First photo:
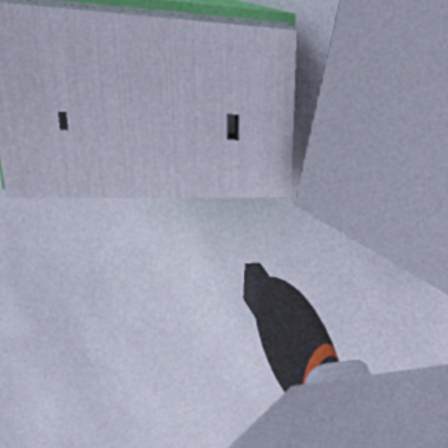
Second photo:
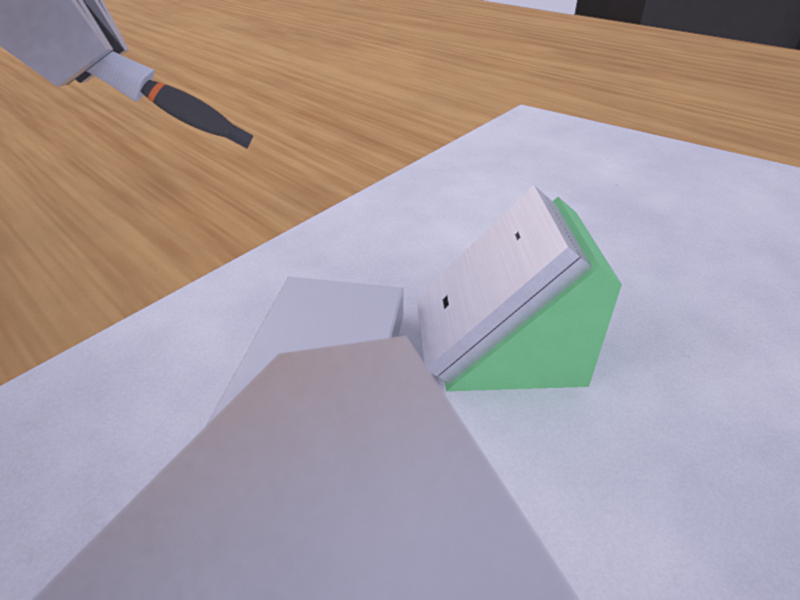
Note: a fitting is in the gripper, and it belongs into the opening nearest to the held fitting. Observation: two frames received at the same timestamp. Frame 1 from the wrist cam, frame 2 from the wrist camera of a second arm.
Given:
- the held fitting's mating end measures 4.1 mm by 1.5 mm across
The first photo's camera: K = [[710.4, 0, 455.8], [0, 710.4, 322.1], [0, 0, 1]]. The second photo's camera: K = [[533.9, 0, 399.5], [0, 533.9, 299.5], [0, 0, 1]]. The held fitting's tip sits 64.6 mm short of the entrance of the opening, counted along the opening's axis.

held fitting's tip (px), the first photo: [250, 279]
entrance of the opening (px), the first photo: [232, 127]
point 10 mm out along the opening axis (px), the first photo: [241, 143]
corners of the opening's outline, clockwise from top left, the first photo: [227, 114], [238, 115], [238, 139], [227, 139]
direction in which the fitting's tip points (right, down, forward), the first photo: [-0.51, -0.49, 0.71]
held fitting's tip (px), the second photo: [250, 142]
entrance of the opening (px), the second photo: [445, 302]
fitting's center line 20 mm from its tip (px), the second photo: [157, 92]
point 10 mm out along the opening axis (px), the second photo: [418, 284]
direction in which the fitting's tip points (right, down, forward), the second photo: [0.85, 0.40, 0.35]
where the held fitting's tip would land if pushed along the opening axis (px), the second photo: [465, 289]
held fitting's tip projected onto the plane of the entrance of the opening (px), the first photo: [189, 115]

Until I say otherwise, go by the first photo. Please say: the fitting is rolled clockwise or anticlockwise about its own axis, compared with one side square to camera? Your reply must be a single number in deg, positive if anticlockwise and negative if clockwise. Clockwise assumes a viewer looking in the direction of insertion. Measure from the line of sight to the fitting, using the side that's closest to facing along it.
-32

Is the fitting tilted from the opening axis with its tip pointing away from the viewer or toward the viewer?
toward

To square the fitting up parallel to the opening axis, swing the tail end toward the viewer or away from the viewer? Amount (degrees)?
toward, 4°

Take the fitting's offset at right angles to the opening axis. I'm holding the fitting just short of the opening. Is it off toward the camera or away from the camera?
It's off toward the camera.

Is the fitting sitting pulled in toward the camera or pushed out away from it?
Pulled in toward the camera, 5 mm.

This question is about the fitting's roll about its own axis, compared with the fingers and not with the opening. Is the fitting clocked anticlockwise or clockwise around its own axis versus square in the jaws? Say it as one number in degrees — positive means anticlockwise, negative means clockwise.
-19

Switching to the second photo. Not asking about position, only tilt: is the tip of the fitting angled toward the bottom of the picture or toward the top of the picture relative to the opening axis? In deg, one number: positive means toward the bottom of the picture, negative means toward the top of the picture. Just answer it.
-7

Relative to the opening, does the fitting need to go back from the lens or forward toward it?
Back from the lens, 5 mm.
